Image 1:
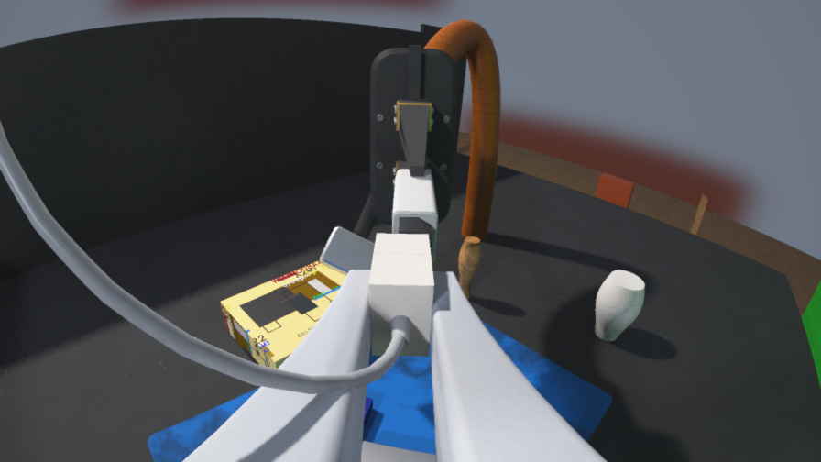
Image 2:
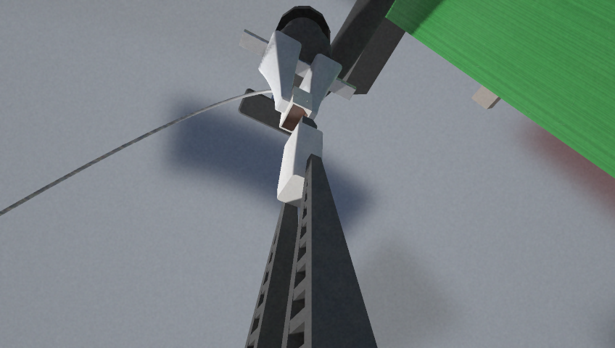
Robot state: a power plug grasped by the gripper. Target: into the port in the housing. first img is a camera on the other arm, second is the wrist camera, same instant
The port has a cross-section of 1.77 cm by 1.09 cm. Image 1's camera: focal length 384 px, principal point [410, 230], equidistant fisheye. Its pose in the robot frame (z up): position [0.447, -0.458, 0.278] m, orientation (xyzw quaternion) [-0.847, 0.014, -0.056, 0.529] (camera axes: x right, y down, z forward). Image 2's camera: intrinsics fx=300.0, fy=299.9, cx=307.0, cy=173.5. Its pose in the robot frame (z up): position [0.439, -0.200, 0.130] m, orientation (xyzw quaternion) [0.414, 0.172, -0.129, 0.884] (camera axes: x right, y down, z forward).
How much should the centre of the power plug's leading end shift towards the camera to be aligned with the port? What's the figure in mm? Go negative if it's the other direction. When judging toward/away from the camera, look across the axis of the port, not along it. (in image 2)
-4
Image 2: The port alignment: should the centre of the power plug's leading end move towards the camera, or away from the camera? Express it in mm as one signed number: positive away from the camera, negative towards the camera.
4
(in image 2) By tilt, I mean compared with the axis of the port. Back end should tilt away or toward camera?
toward
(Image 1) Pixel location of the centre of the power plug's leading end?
[414, 255]
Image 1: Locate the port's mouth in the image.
[401, 267]
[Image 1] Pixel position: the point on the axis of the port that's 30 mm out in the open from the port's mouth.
[402, 222]
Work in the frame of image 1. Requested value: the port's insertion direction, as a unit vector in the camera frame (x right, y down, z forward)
[0.01, 0.43, -0.90]
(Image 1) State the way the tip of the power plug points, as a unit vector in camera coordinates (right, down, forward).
[0.00, 0.51, -0.86]
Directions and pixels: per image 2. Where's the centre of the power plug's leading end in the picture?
[304, 129]
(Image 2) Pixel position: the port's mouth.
[295, 119]
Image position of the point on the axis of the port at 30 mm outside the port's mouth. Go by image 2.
[292, 146]
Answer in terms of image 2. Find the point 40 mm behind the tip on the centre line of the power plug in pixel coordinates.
[299, 178]
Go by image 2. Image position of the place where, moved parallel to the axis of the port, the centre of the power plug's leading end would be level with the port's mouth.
[305, 114]
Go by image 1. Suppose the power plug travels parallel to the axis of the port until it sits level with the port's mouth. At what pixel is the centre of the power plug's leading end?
[415, 285]
